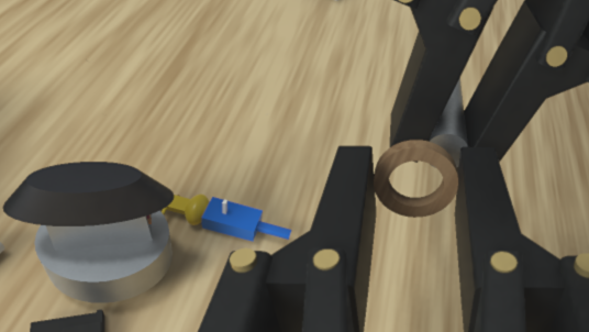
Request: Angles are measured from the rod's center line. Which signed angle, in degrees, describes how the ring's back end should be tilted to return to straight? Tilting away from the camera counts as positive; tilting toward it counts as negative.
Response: +5°
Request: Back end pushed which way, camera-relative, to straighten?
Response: Away from the camera.
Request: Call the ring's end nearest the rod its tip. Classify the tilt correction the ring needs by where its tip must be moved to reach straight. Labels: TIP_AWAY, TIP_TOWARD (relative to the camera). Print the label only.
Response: TIP_TOWARD
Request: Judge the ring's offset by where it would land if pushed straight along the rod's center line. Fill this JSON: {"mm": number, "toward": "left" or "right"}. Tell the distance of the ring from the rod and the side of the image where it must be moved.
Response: {"mm": 8.3, "toward": "right"}
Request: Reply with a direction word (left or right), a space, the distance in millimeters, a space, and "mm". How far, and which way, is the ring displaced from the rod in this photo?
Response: left 8.3 mm
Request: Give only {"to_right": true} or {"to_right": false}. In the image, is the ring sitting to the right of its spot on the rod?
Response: {"to_right": false}
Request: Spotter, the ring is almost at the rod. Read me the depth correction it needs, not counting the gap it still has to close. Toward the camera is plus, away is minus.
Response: +1.1 mm
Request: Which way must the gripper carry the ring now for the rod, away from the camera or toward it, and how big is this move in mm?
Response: Toward the camera, 1.1 mm.
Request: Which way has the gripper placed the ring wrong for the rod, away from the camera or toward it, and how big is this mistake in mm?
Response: Away from the camera, 1.1 mm.
